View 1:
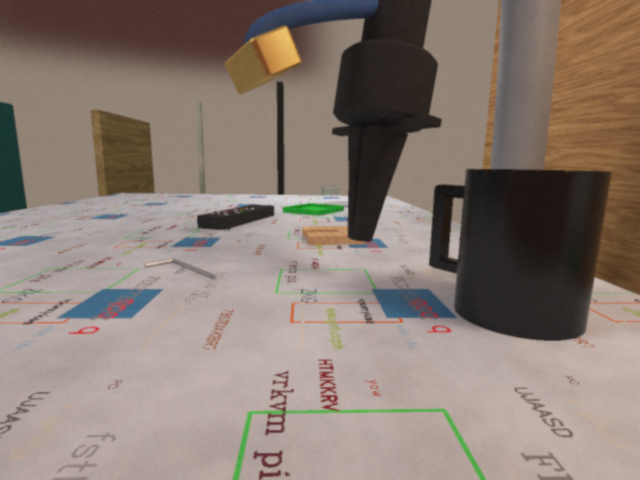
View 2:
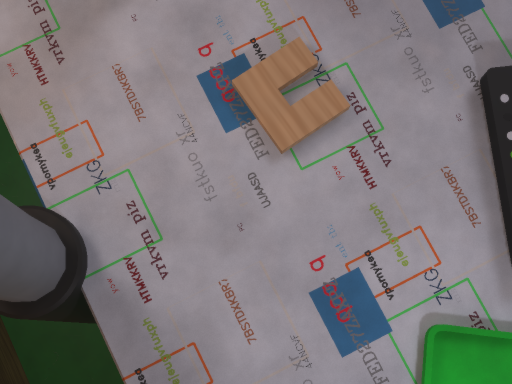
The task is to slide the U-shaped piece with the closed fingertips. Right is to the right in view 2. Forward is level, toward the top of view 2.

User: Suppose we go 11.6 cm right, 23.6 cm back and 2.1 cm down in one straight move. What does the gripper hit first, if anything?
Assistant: Nothing
